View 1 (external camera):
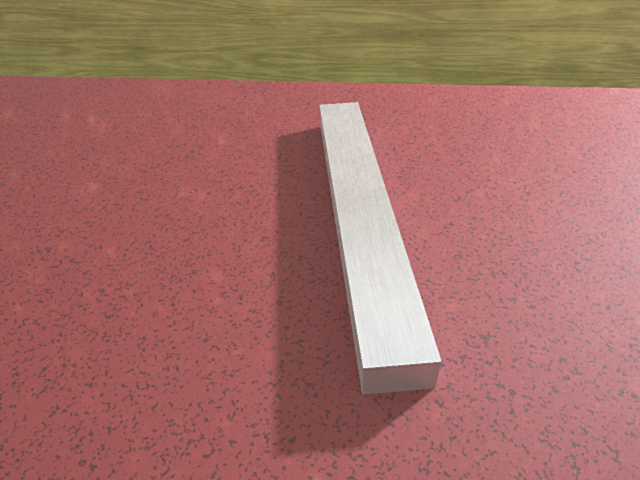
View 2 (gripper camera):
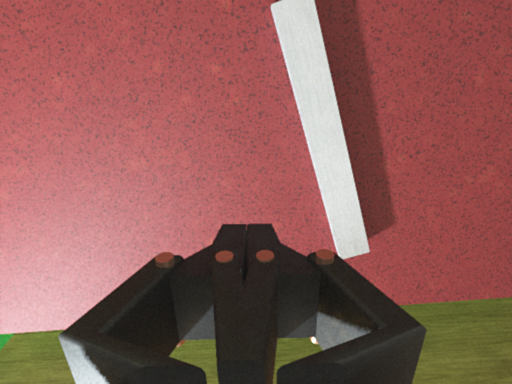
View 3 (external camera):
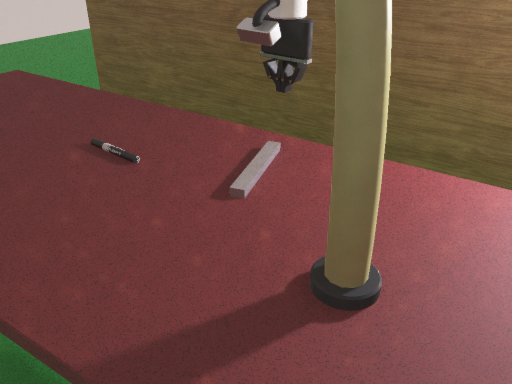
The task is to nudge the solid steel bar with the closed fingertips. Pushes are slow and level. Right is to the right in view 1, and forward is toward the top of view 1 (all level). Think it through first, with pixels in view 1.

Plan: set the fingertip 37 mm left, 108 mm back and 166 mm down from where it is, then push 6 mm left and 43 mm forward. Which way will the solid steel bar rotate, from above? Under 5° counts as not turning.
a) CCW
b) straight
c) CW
Center of mass: [359, 202]
Path: [447, 458] to [408, 344]
Looking along the push, its line passes 1 mm right of the center of mass.
That leaves almost no lever to turn it.
Answer: b
